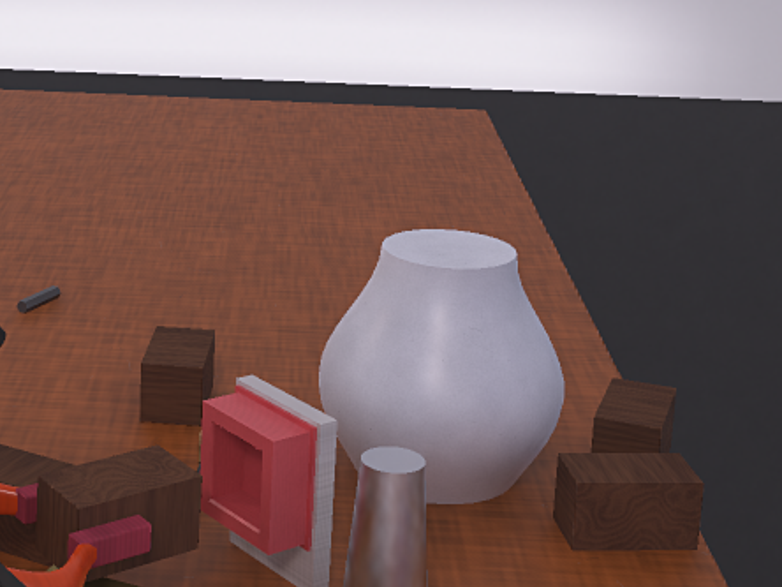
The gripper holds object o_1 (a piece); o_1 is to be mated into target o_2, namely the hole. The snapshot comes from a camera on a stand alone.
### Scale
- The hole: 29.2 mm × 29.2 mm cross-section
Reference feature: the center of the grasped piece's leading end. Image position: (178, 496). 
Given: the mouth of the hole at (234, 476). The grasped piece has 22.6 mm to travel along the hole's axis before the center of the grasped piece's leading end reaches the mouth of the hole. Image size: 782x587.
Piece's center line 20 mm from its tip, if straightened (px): (129, 509)
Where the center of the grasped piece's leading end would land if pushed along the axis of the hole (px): (231, 481)

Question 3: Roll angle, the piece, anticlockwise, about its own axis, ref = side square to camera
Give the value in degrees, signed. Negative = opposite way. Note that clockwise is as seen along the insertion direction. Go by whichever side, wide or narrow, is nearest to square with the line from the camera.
-32
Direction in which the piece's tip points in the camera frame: [0.81, -0.10, 0.57]
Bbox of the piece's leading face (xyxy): [155, 444, 203, 548]
